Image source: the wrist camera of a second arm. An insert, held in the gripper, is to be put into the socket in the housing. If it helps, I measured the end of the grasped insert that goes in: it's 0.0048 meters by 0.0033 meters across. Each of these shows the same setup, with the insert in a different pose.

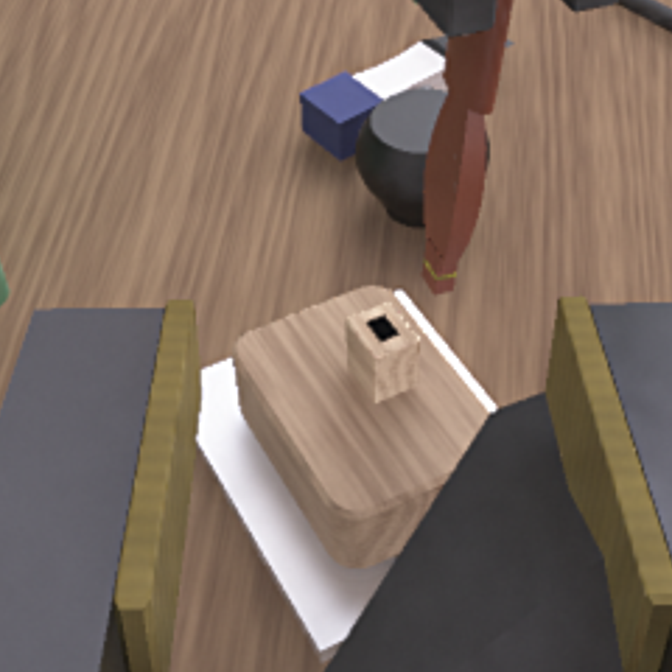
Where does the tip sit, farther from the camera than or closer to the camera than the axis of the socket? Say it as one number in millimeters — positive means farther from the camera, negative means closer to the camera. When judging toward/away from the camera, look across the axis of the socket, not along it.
8

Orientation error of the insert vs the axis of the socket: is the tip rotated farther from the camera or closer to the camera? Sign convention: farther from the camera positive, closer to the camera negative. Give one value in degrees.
-2.8

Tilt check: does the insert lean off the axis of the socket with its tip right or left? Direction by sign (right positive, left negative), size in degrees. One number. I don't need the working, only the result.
-4.5

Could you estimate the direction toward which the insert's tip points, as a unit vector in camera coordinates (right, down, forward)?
[-0.04, 0.65, 0.76]

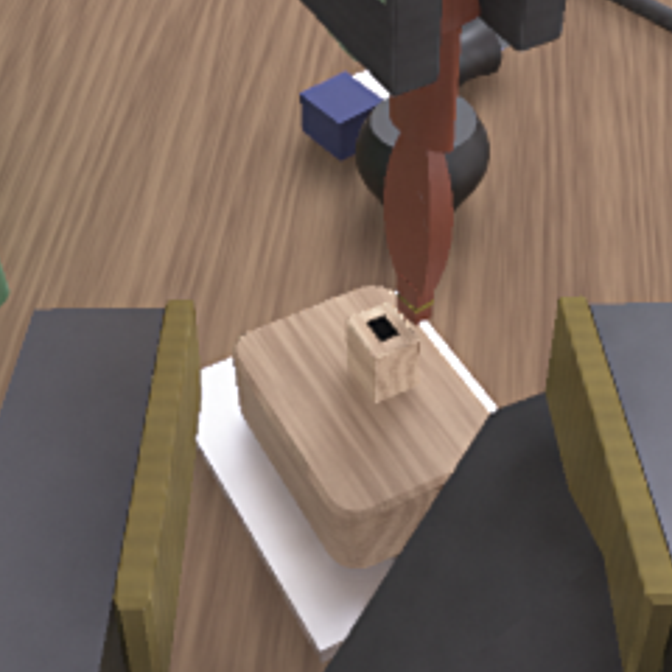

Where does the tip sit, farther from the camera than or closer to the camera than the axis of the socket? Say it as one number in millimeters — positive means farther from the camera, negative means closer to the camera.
2

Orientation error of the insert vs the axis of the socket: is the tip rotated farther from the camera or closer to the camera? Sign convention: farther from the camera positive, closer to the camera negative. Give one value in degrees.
0.0

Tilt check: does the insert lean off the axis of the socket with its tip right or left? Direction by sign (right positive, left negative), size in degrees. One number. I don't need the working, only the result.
0.0

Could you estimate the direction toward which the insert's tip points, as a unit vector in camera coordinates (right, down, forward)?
[0.04, 0.62, 0.78]

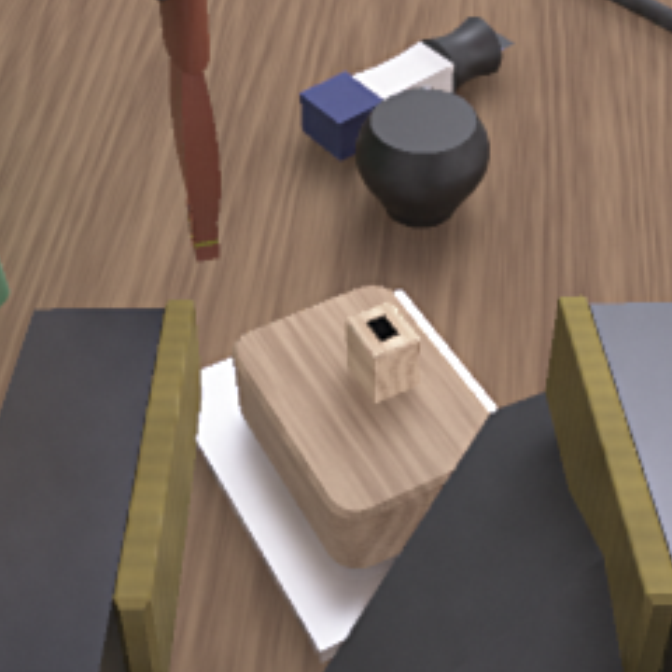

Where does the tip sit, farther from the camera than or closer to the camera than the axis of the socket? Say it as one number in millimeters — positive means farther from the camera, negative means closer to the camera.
-2

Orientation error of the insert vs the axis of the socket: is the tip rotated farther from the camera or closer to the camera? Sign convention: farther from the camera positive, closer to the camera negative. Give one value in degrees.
4.8

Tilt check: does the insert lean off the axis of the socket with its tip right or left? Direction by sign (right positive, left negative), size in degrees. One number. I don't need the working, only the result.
-3.0

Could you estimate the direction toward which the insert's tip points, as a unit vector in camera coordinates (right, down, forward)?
[-0.02, 0.56, 0.83]

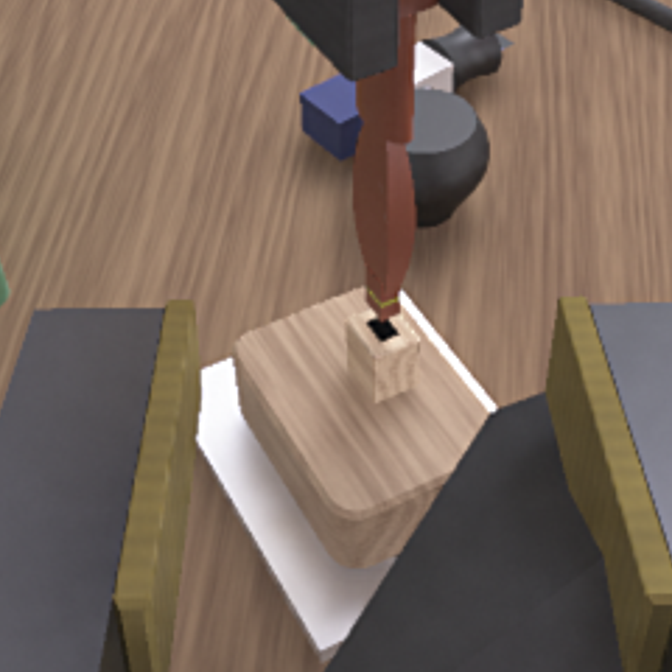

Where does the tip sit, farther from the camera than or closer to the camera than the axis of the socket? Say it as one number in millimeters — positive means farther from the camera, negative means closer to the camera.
0

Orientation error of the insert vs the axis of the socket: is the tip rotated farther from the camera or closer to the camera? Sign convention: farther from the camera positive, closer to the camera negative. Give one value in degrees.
0.0

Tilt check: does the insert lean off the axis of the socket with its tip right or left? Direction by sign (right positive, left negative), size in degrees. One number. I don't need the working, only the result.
0.0

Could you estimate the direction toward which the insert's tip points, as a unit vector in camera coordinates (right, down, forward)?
[0.04, 0.62, 0.78]

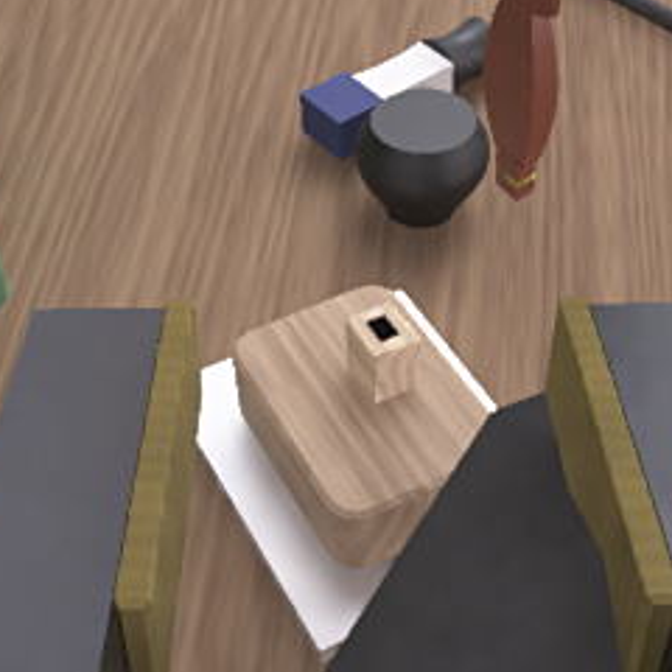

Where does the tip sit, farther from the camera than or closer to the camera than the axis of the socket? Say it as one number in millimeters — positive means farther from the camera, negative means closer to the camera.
13

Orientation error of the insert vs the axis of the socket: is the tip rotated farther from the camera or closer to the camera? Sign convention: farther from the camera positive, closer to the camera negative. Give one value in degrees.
7.6

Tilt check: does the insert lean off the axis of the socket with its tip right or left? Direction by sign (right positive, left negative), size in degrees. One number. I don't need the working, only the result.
3.2

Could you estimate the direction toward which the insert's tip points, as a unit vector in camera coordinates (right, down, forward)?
[0.11, 0.51, 0.85]

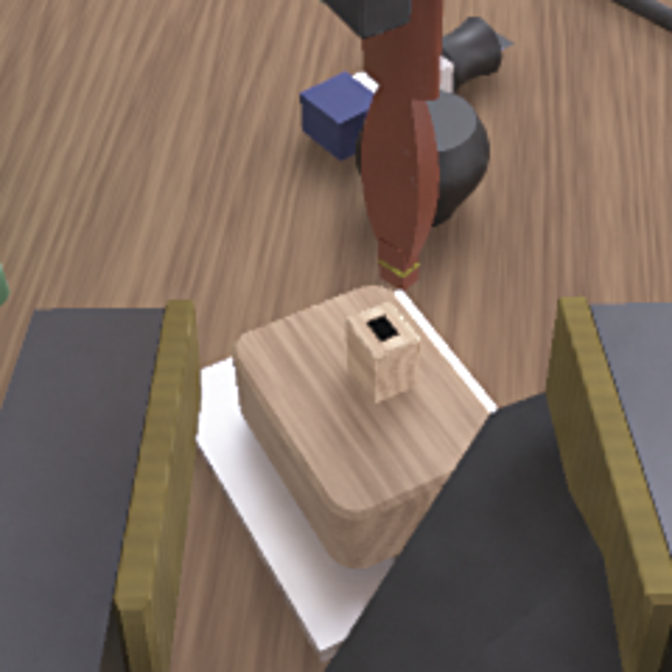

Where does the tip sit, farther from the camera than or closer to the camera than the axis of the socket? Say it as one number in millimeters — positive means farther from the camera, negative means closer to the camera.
1

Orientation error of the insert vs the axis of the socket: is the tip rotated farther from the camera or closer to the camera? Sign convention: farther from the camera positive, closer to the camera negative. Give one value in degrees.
0.3

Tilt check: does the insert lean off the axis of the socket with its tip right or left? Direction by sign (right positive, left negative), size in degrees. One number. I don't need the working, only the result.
0.4

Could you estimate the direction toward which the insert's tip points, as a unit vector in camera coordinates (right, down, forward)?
[0.05, 0.62, 0.79]

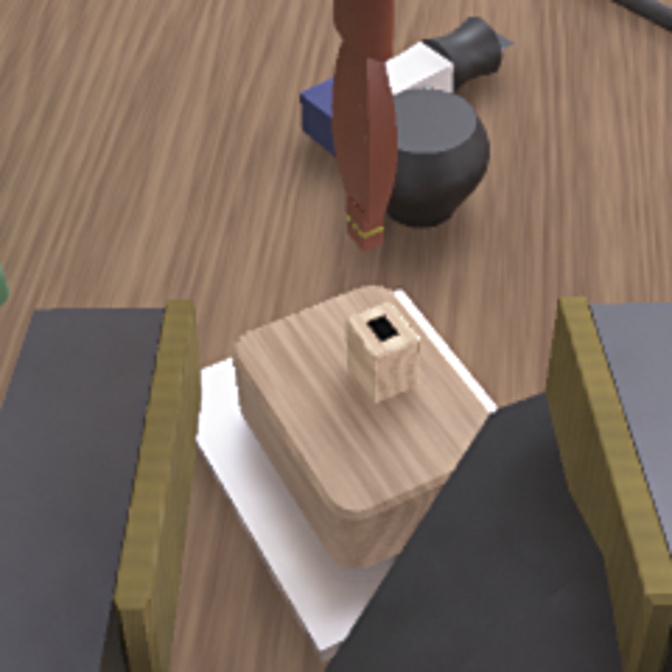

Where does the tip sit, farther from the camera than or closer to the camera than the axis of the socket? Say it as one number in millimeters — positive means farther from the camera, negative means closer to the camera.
4

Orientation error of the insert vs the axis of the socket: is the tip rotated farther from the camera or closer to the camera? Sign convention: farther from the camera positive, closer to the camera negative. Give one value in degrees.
2.0

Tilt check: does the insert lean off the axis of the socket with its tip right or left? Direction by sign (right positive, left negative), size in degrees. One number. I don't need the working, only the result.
-0.1

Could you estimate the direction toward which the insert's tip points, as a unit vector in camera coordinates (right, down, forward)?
[0.04, 0.59, 0.81]

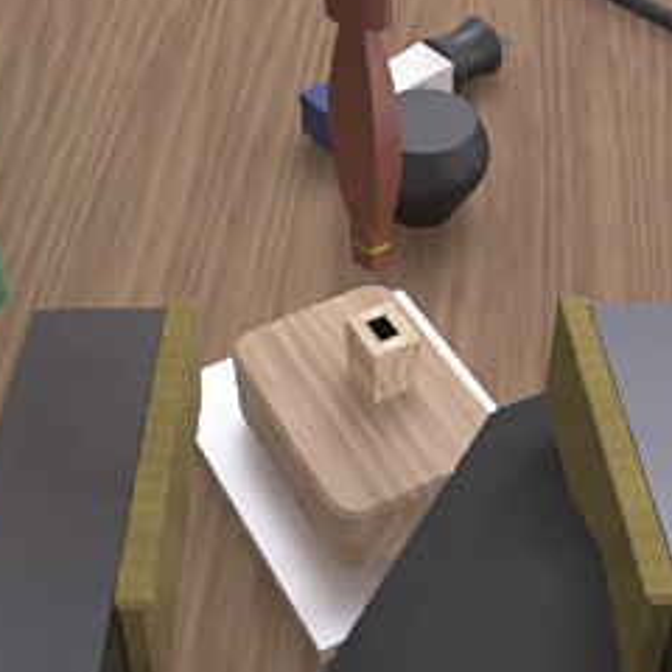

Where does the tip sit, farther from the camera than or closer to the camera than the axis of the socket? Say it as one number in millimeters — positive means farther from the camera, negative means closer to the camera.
-3

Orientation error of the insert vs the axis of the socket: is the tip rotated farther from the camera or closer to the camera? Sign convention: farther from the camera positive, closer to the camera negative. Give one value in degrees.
-14.1

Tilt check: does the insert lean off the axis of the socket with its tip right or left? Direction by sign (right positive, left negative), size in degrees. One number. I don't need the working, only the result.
2.7

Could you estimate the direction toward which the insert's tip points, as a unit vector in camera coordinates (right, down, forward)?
[0.08, 0.79, 0.61]
